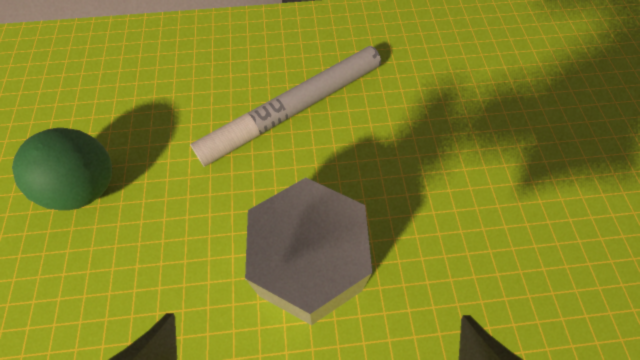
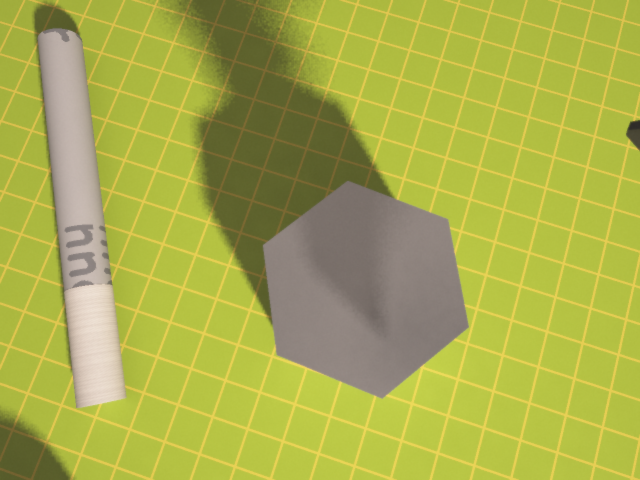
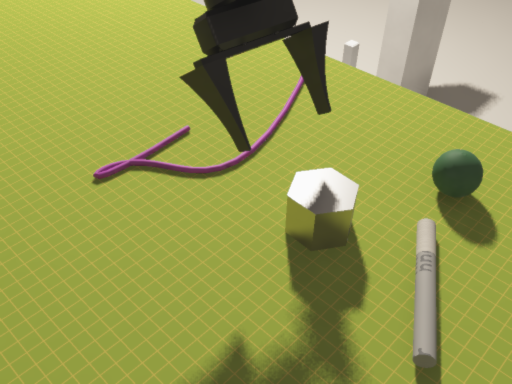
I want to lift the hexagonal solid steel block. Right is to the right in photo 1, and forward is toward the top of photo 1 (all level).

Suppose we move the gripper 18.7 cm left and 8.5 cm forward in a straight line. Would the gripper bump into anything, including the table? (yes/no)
no
